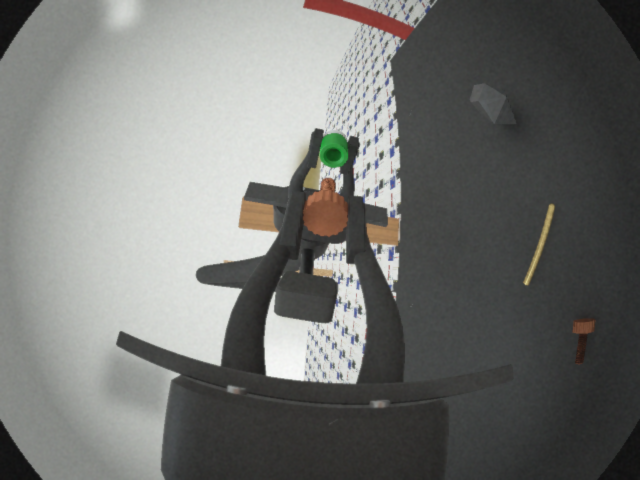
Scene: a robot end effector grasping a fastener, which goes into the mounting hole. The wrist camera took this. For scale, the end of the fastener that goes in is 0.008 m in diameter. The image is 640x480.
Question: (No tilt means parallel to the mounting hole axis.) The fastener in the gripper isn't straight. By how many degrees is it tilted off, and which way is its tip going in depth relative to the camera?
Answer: 7°, tip away from the camera
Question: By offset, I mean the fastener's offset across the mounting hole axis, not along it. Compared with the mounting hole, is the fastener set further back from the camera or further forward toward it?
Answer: Further back
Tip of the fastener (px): (328,183)
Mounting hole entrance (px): (333,156)
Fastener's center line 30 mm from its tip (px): (325,217)
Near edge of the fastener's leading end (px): (328,177)
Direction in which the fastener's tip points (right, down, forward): [0.07, -0.67, 0.74]
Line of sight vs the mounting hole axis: 28°
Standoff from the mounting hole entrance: 0.0278 m
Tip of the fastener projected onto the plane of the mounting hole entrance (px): (330,158)
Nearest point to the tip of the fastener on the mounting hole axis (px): (332,181)
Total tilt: 7°
